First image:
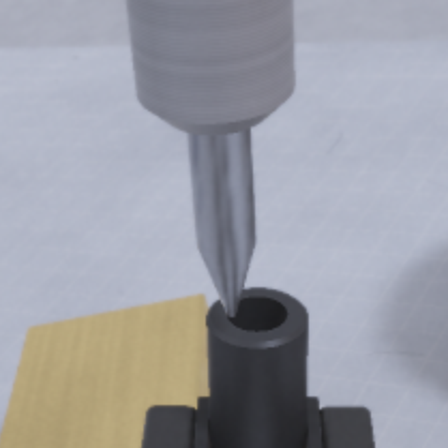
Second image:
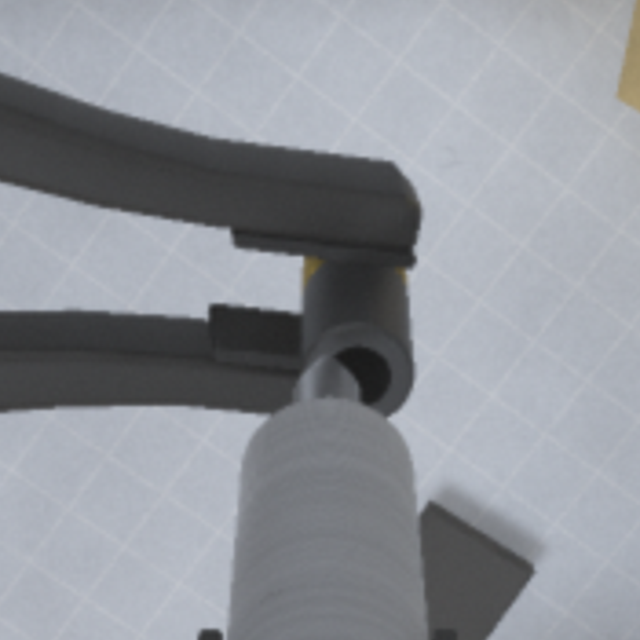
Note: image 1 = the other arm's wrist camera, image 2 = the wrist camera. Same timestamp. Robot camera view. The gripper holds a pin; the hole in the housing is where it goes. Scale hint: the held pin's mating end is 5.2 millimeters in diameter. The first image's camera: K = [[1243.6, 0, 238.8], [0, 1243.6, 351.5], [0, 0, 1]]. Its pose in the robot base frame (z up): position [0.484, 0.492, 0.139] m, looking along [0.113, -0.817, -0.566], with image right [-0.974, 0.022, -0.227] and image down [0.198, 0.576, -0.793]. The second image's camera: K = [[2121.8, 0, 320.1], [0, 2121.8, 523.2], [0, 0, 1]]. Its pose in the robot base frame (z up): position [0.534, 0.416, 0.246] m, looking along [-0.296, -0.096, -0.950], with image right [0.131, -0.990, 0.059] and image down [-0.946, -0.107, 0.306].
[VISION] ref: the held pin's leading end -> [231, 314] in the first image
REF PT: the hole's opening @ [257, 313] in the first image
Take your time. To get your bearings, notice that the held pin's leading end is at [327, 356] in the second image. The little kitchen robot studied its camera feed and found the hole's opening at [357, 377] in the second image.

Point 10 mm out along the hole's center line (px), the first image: [257, 219]
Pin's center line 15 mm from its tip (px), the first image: [221, 164]
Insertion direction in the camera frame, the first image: [0.01, 0.80, 0.60]
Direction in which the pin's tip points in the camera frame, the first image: [0.05, 0.79, 0.61]
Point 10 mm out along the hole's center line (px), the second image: [359, 433]
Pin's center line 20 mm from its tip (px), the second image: [327, 465]
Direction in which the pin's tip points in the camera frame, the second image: [0.00, -0.46, 0.89]
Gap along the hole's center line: 0.20 cm
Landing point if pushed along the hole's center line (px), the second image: [327, 346]
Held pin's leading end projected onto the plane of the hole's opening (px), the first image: [231, 332]
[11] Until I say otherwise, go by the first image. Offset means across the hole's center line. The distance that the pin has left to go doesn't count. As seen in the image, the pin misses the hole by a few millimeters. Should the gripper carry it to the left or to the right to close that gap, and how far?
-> To the right, 2.3 mm
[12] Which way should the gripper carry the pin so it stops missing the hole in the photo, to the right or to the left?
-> It should carry it to the right.
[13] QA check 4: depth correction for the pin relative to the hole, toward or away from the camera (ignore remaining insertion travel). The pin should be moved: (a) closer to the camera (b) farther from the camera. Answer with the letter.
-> b
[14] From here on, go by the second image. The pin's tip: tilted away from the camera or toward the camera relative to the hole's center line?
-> Away
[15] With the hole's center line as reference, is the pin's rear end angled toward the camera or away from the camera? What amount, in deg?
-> 2° toward
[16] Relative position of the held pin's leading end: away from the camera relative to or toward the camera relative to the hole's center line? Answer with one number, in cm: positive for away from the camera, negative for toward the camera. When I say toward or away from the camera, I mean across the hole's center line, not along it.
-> -0.28
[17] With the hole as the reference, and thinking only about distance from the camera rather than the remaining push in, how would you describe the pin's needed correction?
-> Further from the camera
